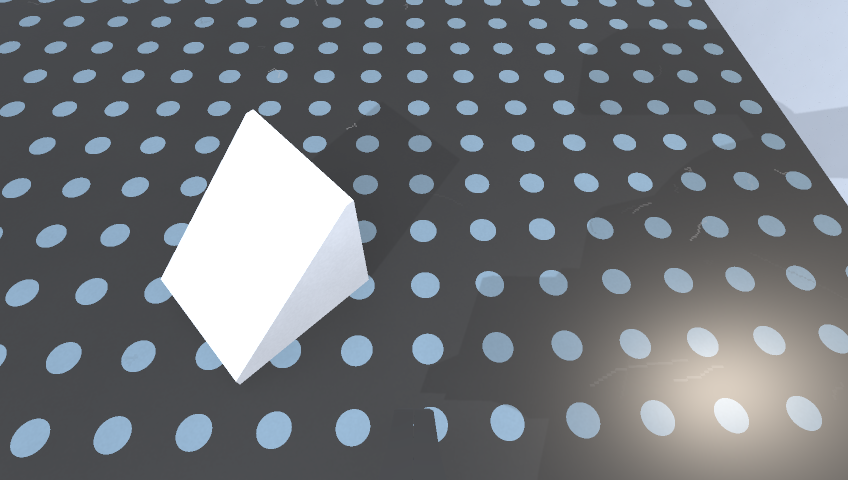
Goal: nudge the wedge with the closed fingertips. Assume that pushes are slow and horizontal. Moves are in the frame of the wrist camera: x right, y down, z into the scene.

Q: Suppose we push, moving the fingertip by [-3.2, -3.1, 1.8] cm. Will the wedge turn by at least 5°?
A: No.
